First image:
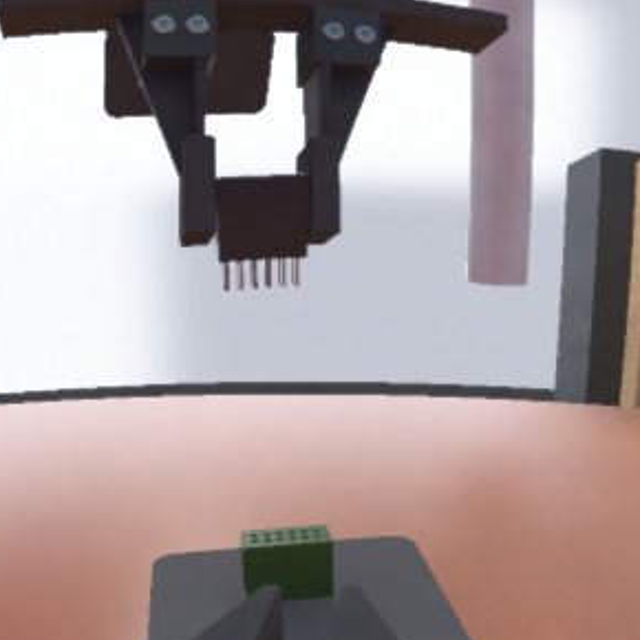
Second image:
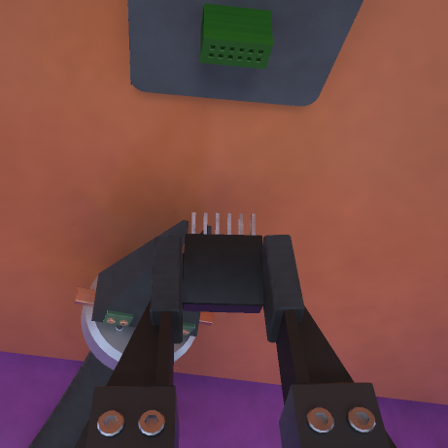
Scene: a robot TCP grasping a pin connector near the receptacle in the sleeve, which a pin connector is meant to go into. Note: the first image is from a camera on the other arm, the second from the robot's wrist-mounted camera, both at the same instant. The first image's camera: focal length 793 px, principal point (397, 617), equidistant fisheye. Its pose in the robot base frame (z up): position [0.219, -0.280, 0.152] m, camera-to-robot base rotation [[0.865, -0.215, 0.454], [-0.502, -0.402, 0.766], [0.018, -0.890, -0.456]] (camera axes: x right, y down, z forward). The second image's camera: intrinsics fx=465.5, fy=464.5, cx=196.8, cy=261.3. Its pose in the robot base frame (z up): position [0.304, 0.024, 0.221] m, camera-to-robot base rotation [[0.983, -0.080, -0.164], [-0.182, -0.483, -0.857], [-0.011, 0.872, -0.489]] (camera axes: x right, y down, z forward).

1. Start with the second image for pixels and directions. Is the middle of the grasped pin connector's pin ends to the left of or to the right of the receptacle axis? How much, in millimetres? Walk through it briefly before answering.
Tip at (223, 216), receptacle at (235, 54)
Gap along the axis ≈ 69.2 mm
Pushed straight in, it lands at (222, 50)
Its miss has a component of 13.4 px to the left
Scale that way ≈ 2.77 px/mm
Offset = 13.4 / 2.77 = 4.8 mm
Final answer: 4.8 mm left
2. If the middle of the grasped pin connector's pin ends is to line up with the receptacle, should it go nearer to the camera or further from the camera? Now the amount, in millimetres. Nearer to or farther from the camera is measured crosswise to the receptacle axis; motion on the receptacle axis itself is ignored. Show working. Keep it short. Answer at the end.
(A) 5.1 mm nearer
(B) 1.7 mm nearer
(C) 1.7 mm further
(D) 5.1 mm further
The second image: tip at (223, 216), receptacle at (235, 54)
The first image: tip at (260, 287), receptacle at (285, 535)
Let g be the gap along the axis, d the offset away from the second image's camera, and s the offset to the right in the second image
s ≈ -4.8 mm
In the second image it looks 44.4 mm out along the axis: 0.66 g + 0.75 d + 0.01 s = 44.4
In the first image it looks 62.5 mm out along the axis: 0.9 g - 0.42 d + 0.12 s = 62.5
Solving: g = 69.3 mm, d = -1.7 mm
Final answer: C
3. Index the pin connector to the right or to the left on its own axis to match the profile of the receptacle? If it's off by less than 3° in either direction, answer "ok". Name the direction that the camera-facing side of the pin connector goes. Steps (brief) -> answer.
Across its tip, its midline runs from (192, 216) to (254, 217)
Matched to the receptacle, that would run from (192, 214) to (253, 219)
So it's rolled about 6° to the left
Final answer: Right
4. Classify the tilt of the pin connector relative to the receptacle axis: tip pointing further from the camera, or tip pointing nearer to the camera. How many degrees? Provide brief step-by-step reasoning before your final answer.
Tip at (223, 216)
20 mm back along its center line: (222, 279)
If it were straight, that would be at (223, 278)
The difference has a component of 1.3 px further from the camera
At about 1.35 px/mm, that's 1.3 / 1.35 = 1.0 mm
Its tail end leans asin(1.0 / 20) = 3° that way, so its tip points nearer to the camera
Final answer: 3° nearer
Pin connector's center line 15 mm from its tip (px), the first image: (260, 228)
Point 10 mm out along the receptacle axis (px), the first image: (284, 503)
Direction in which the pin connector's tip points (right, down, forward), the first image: [-0.04, 0.82, 0.57]
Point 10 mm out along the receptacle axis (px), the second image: (236, 74)
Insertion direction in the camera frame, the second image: [0.02, -0.91, 0.42]
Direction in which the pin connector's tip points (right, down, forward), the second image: [0.03, -0.93, 0.37]
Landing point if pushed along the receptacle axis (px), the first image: (267, 535)
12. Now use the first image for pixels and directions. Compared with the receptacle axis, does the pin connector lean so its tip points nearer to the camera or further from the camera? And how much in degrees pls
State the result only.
3° further
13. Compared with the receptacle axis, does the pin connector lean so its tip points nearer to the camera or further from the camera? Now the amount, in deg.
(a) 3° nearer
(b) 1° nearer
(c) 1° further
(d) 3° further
d
